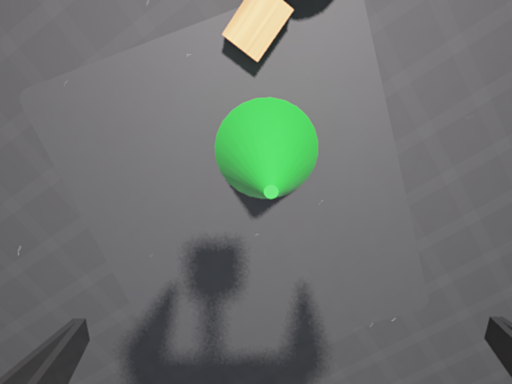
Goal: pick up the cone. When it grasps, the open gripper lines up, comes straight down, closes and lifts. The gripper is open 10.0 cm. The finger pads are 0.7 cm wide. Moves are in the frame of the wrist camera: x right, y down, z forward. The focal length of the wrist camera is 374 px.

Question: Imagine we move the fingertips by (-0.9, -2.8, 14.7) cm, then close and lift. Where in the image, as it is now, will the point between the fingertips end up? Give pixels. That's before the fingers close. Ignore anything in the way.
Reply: (254, 202)

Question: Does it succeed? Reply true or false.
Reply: false

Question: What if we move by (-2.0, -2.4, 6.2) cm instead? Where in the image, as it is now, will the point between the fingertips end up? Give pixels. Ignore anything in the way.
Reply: (226, 217)

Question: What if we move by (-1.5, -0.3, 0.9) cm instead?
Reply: (228, 307)
